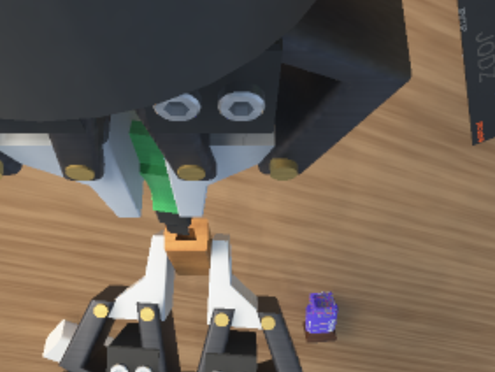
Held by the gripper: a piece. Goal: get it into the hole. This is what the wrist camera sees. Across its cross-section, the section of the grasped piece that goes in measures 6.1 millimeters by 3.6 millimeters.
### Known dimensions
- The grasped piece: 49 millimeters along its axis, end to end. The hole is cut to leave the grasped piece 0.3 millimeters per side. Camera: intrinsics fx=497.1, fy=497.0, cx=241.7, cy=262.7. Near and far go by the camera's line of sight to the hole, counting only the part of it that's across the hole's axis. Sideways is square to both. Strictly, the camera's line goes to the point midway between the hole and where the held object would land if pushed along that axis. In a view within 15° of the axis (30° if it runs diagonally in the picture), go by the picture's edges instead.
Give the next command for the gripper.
Twist the piece 9° counterclockwise, as seen from its tail end. Move the piece 1 mm right and 2 mm away from the camera. Then push it straight in.
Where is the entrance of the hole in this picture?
(186, 234)
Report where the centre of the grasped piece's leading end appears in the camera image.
(179, 228)
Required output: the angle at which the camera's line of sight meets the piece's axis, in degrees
23°
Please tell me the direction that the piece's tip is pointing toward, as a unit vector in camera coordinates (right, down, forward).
[-0.01, 0.31, 0.95]
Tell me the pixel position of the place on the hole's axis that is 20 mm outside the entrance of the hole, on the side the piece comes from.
(177, 209)
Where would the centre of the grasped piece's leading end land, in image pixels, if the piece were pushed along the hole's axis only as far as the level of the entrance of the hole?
(185, 241)
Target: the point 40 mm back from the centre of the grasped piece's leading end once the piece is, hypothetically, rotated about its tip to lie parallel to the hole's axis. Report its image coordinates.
(154, 162)
